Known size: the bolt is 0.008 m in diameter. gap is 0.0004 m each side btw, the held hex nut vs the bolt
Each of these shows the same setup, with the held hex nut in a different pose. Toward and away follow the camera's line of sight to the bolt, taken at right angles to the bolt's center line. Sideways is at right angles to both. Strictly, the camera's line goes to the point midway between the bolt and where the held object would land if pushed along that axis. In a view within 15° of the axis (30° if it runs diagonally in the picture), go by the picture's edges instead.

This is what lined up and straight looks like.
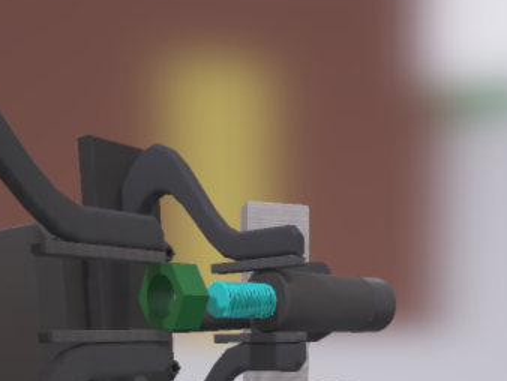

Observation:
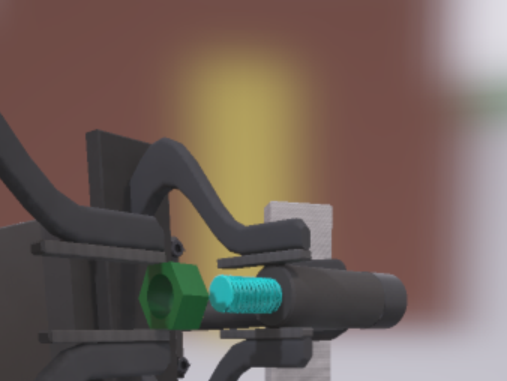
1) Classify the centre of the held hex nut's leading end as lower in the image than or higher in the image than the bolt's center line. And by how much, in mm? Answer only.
1.2 mm lower

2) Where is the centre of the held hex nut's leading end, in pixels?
(187, 298)

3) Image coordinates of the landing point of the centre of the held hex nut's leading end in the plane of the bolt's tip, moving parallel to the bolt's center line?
(214, 299)

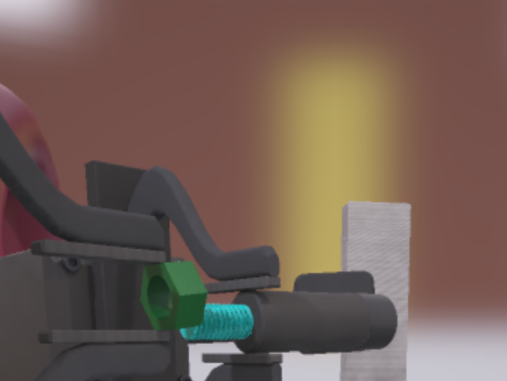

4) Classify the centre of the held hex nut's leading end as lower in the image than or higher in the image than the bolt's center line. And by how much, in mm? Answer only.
5.7 mm higher

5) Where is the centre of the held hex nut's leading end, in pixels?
(187, 294)

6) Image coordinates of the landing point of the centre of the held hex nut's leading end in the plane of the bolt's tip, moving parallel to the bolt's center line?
(200, 295)

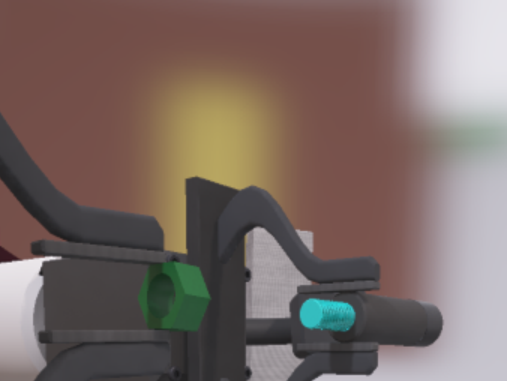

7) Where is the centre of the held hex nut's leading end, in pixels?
(187, 300)

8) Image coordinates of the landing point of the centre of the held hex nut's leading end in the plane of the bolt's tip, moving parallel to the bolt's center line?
(326, 313)

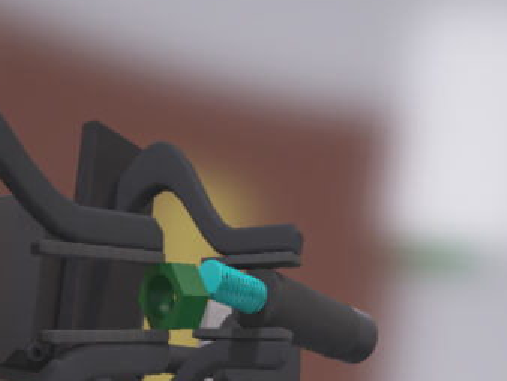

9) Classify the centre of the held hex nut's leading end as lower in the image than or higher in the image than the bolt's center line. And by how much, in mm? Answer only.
5.3 mm lower

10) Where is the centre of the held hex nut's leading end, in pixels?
(187, 297)

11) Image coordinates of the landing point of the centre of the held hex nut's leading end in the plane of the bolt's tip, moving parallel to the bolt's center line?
(194, 300)

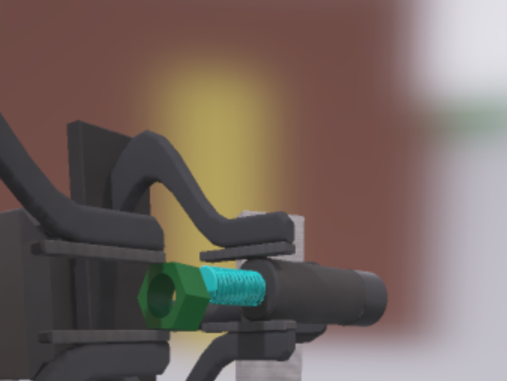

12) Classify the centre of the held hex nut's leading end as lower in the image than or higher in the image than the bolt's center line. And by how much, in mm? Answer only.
3.6 mm lower

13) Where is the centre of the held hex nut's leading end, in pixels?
(186, 300)

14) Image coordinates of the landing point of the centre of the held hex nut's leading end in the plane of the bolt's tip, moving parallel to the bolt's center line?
(204, 301)

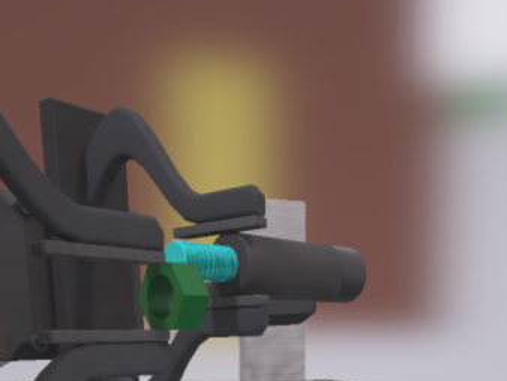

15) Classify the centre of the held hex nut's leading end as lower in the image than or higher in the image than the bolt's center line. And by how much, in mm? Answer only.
7.6 mm lower

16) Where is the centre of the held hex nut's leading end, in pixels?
(187, 297)

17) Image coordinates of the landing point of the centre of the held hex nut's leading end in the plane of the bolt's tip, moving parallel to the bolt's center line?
(190, 298)

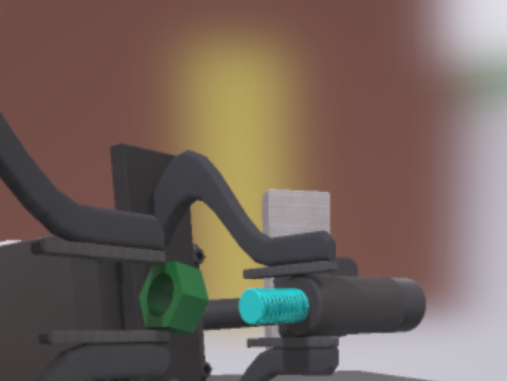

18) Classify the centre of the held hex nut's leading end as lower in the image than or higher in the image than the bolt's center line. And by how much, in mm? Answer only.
0.8 mm higher

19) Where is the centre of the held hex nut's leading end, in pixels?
(187, 302)

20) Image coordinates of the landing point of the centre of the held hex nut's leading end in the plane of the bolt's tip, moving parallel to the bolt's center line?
(239, 302)
